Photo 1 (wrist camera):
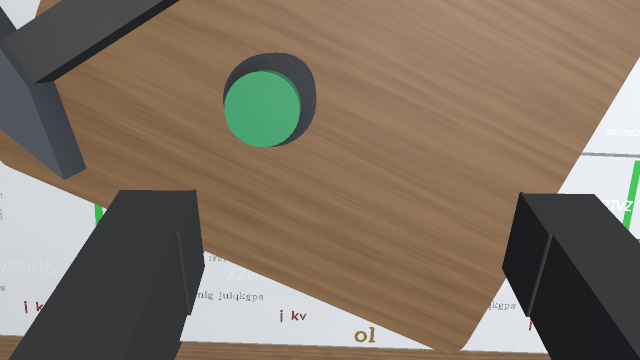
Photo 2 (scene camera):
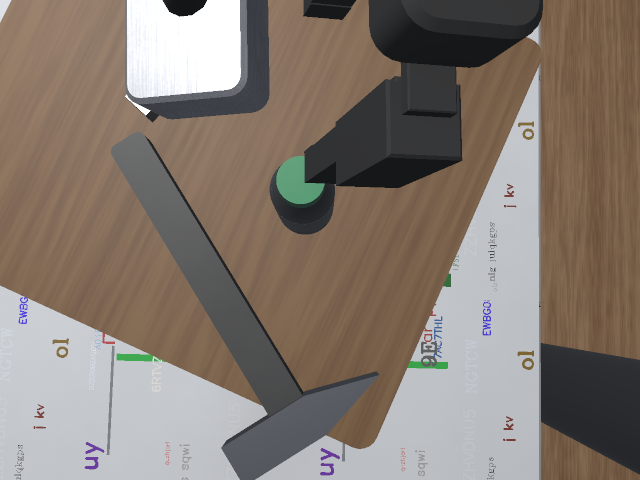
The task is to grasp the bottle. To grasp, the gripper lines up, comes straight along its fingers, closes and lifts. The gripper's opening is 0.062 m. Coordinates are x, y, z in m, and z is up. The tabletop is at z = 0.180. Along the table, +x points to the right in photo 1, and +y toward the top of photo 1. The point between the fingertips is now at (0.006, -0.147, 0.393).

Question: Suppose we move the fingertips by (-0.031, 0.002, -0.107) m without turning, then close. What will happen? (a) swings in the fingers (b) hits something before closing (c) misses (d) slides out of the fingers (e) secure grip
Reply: e
